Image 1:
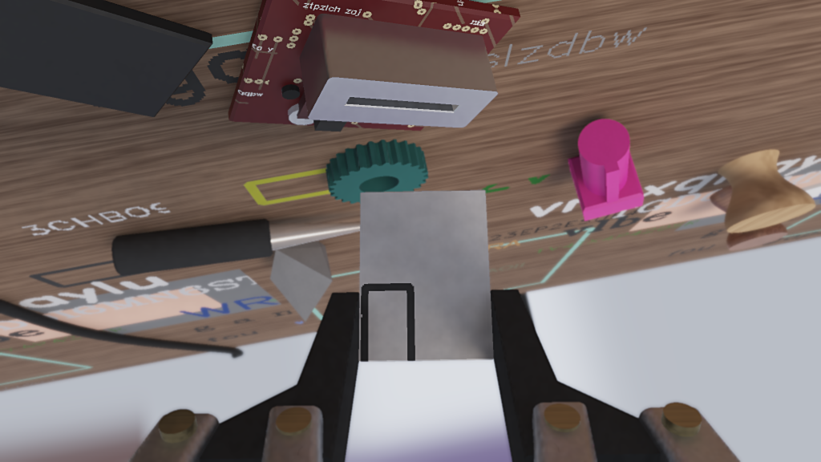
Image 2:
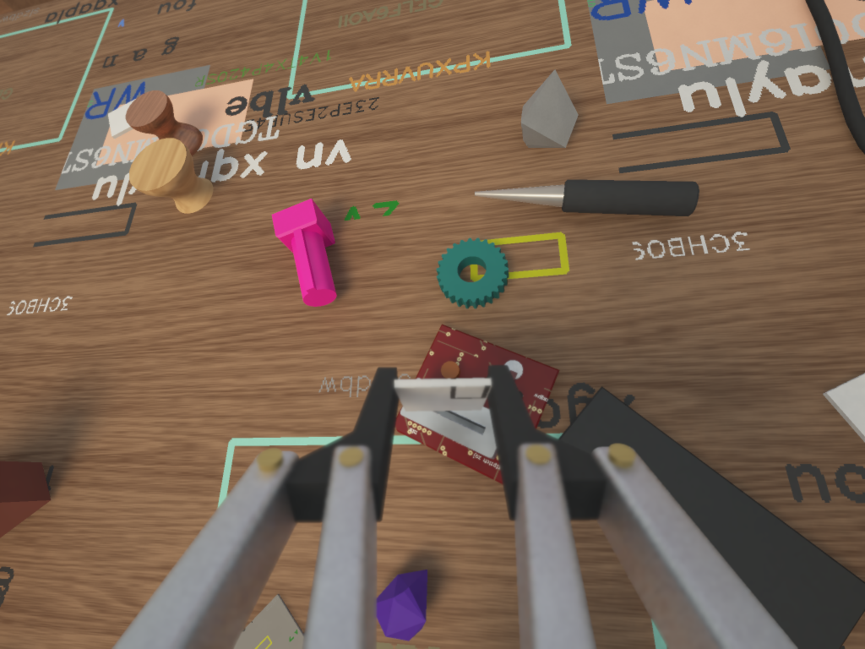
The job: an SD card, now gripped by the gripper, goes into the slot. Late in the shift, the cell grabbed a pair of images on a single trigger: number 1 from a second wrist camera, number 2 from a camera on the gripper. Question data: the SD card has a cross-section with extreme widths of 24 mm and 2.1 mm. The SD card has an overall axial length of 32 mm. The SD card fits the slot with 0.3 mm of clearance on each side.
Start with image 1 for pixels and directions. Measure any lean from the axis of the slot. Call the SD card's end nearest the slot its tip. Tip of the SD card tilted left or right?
Right
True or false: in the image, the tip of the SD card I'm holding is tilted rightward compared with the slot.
True
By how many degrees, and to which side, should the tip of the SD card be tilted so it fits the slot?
10° to the left
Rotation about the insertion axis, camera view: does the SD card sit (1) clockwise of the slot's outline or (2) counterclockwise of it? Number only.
2
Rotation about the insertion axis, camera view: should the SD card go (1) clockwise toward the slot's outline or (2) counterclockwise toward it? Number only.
1
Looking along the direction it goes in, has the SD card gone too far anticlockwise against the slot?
Yes
